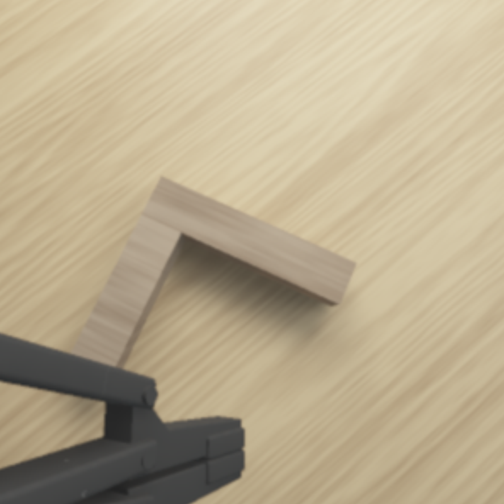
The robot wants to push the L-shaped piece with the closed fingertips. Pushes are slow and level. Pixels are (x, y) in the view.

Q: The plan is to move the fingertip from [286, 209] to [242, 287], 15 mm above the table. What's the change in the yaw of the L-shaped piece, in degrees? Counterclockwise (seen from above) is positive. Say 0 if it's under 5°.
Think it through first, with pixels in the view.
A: In the view, it goes mostly down.
The center of mass is at [198, 264].
The push's line passes right of the center of mass.
Pushing down, right of the center of mass, turns it clockwise.
Answer: -24
